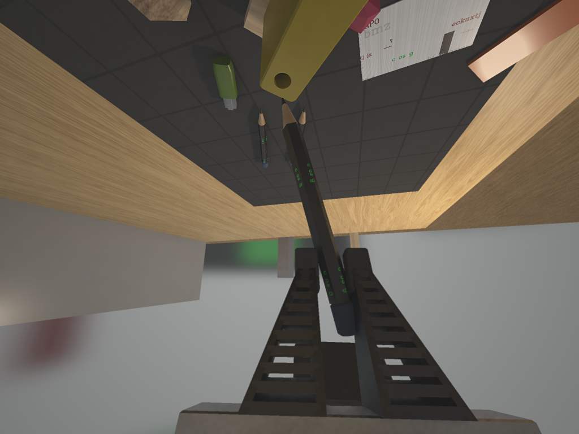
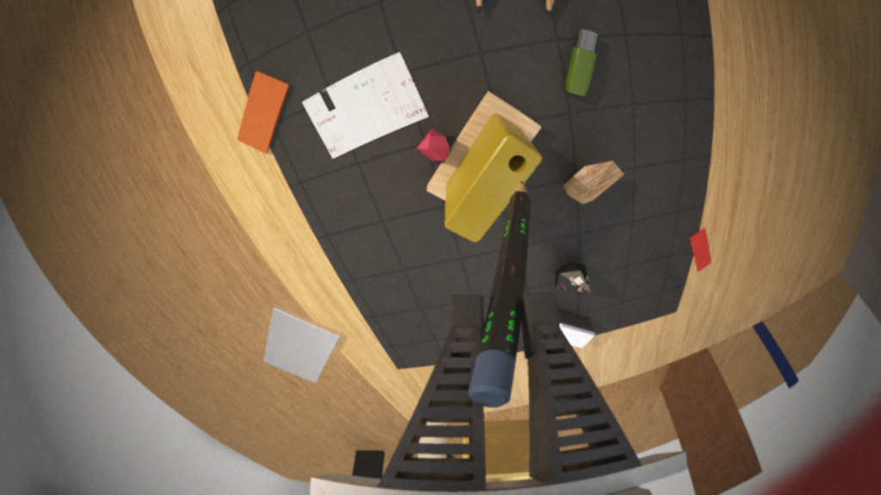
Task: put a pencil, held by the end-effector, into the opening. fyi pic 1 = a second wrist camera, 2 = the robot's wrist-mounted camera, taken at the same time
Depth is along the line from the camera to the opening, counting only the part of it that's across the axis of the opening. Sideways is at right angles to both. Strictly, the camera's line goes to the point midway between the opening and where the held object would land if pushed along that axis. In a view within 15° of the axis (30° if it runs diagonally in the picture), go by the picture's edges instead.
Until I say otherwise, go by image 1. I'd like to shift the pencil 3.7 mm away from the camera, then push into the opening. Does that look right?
No. Swing the pencil's rear end 13.7 degrees left, pivoting on its leading end. Then make that move, and guide it straight in.

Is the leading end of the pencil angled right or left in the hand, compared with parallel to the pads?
left
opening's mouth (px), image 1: x=282, y=81
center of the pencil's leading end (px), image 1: x=282, y=98
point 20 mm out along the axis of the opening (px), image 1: x=282, y=107
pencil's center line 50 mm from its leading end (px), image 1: x=304, y=175
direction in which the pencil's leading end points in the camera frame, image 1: [-0.23, -0.93, 0.28]
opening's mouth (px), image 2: x=517, y=163
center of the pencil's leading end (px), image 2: x=522, y=181
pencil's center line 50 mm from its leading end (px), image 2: x=516, y=232
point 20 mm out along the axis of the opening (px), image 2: x=524, y=177
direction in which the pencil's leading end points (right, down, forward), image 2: [0.26, -0.57, 0.78]
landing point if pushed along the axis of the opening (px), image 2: x=516, y=169
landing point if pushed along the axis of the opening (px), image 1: x=282, y=75
